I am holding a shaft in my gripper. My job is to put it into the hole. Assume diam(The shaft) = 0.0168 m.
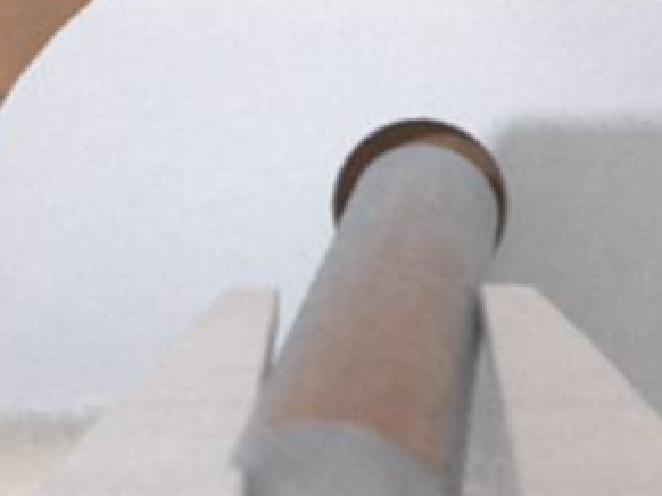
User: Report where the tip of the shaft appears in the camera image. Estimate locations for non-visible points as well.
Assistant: (423, 214)

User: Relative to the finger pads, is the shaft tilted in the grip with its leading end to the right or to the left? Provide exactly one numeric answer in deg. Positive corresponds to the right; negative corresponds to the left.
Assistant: 8.3

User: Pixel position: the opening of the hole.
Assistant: (419, 206)

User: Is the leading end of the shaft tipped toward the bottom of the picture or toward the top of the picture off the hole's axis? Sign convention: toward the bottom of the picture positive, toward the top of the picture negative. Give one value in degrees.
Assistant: -18.9

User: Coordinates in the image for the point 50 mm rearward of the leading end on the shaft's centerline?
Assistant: (350, 467)

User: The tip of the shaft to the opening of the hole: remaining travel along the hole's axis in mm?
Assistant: Can't tell exactly when looking along the axis: about 0 to 10 mm. A look from the side would help.

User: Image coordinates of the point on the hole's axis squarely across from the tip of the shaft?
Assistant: (418, 208)

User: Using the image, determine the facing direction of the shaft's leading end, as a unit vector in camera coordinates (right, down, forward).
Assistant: [0.14, -0.28, 0.95]

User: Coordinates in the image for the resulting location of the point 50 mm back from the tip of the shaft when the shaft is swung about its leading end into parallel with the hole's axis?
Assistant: (417, 250)

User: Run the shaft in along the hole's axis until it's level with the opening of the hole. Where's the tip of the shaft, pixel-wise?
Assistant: (424, 211)

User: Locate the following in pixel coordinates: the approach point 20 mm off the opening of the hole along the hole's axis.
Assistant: (416, 214)
